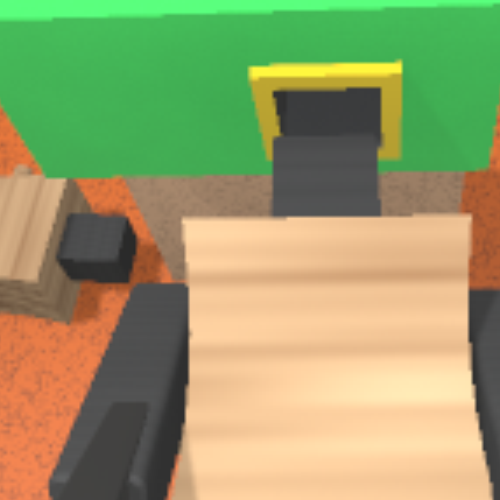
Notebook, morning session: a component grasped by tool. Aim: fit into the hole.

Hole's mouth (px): (329, 120)
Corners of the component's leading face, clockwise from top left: (276, 136), (373, 135), (368, 186), (280, 187)
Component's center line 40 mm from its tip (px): (329, 420)
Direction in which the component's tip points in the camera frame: [-0.02, -0.81, 0.59]
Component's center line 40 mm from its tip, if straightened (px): (318, 420)
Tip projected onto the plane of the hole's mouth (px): (325, 106)
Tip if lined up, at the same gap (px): (328, 175)

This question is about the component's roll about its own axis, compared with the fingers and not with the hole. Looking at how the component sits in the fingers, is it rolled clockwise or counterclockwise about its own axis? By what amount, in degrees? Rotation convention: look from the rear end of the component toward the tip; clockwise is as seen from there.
0°

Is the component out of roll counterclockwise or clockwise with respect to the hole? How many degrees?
Clockwise, 4°

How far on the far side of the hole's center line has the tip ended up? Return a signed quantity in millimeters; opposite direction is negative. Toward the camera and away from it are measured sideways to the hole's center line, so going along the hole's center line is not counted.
-4.0

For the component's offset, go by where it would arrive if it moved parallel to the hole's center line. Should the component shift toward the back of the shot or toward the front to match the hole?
Toward the back

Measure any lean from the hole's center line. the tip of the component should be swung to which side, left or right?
right
